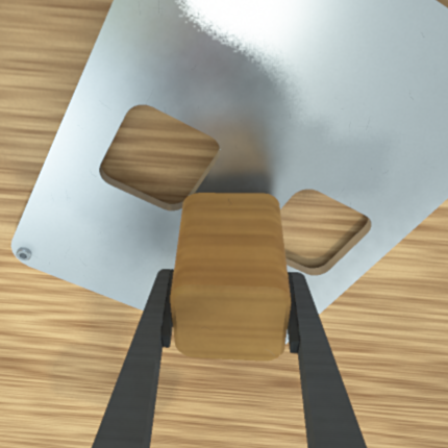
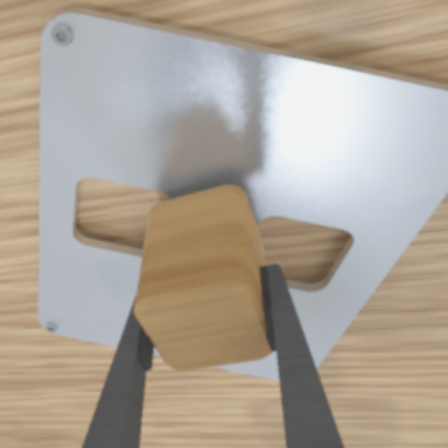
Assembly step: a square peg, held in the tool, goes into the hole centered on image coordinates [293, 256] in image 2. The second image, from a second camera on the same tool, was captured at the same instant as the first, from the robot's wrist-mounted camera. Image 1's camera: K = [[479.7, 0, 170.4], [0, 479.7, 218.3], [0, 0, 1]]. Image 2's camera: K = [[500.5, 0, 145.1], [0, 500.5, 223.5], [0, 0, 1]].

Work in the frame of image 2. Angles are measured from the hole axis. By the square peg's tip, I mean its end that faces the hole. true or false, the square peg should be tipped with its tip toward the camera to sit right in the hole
true
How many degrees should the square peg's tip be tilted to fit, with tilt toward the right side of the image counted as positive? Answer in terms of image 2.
2.5°
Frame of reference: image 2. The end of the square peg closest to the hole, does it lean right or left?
It leans left.
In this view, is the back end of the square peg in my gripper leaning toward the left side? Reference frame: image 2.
No
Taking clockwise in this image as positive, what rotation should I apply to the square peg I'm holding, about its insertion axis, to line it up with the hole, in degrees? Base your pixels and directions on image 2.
+31.6°
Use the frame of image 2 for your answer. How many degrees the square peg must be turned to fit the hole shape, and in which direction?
31.6° clockwise
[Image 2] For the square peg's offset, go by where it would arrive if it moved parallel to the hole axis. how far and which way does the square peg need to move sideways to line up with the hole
26.0 mm right
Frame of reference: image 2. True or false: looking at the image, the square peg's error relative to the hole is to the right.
False
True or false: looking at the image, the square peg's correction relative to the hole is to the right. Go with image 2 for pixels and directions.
True
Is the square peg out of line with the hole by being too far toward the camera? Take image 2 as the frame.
Yes
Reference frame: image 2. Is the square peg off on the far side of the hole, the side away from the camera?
No
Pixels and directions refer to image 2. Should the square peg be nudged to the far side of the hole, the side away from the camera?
Yes
